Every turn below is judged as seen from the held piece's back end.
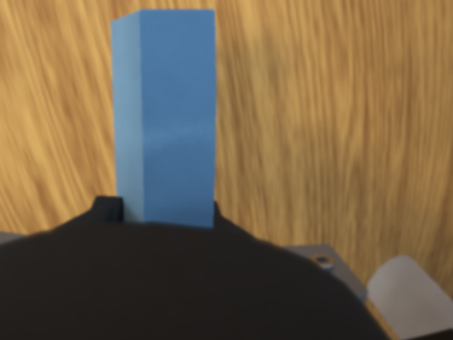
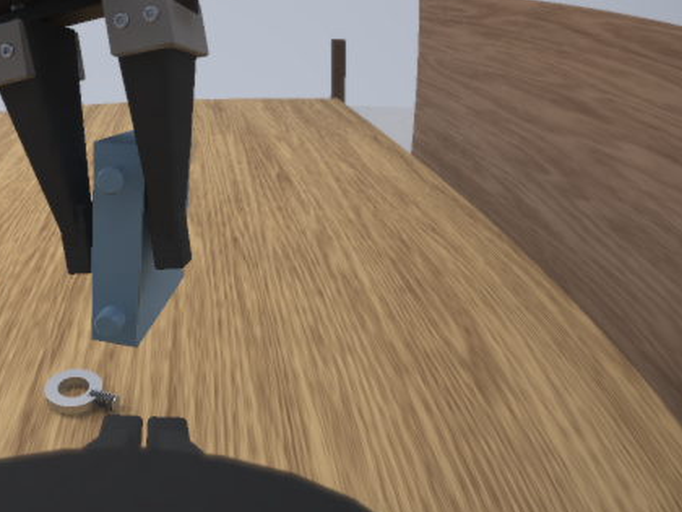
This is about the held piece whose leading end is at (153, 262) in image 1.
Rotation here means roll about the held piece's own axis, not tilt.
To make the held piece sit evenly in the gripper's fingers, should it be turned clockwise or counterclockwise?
Clockwise

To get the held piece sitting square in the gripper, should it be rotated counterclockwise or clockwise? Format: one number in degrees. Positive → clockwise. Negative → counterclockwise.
12
